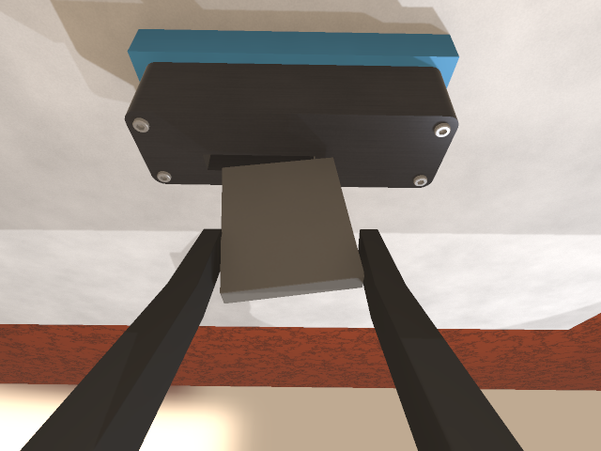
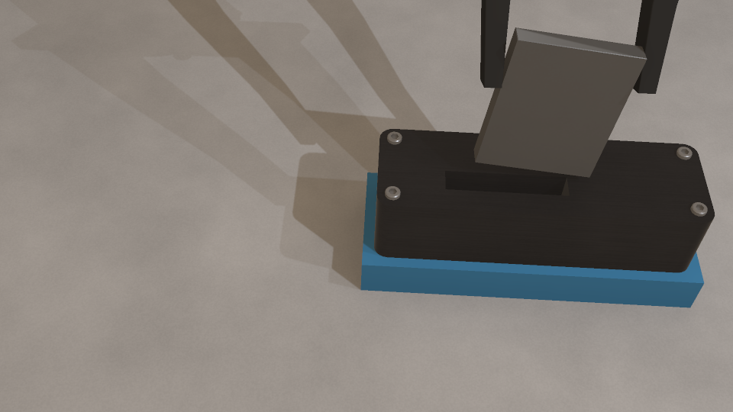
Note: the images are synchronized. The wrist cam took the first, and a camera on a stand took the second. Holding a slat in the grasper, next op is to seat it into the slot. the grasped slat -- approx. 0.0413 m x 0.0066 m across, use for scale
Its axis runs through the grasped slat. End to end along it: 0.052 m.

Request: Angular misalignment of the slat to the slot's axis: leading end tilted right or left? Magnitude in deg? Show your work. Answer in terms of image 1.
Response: Leading end at [278, 168]
50 mm back along its center line: [293, 285]
If it were straight, that would be at [271, 291]
The difference has a component of 20.4 px right
At about 3.37 px/mm, that's 20.4 / 3.37 = 6.1 mm
Its tail end leans asin(6.1 / 50) = 7° that way, so its leading end points left
Answer: left, 7°
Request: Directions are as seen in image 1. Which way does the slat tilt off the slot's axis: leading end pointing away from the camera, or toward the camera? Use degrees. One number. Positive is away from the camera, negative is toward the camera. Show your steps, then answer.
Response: If it were straight, the slat would be seen about 47° from end-on
It's seen about 43° from end-on
Its tail end leans 47 - 43 = 4° toward the camera, so its leading end points away from the camera
Answer: 4
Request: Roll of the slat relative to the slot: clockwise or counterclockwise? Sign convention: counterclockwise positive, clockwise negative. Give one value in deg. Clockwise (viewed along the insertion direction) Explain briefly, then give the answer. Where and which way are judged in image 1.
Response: Across its leading end, its midline runs from [223, 173] to [332, 163]
Matched to the slot, that would run from [223, 173] to [332, 164]
So it's rolled about 1° counterclockwise
Answer: 1
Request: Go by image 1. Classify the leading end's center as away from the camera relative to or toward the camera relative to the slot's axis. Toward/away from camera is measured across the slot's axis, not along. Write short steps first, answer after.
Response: Image 1: leading end at [278, 168], slot at [259, 163]
Image 2: leading end at [531, 163], slot at [506, 183]
Let g be the gap along the axis, d the offset away from image 1's camera, and s the offset to the right in image 1
s ≈ 7.5 mm
In image 1 it looks 1.1 mm out along the axis: 0.72 g + 0.69 d - 0.02 s = 1.1
In image 2 it looks 8.5 mm out along the axis: 0.68 g - 0.73 d + 0.08 s = 8.5
Solving: g = 6.4 mm, d = -4.9 mm
Answer: toward
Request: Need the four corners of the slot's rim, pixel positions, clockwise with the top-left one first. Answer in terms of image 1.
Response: [202, 154], [315, 156], [314, 171], [207, 170]
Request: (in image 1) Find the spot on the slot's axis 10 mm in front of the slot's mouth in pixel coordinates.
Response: [257, 182]
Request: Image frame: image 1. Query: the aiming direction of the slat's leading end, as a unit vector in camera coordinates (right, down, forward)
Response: [-0.12, -0.78, 0.62]
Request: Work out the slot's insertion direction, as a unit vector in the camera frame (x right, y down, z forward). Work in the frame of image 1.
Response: [0.01, -0.83, 0.56]
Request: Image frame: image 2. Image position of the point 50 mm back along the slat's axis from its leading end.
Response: [579, 47]
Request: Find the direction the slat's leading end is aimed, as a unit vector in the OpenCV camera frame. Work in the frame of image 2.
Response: [-0.16, 0.69, 0.71]
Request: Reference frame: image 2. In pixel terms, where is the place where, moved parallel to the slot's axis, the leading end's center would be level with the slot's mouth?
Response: [528, 176]
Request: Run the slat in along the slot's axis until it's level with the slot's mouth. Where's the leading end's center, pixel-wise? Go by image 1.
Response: [279, 156]
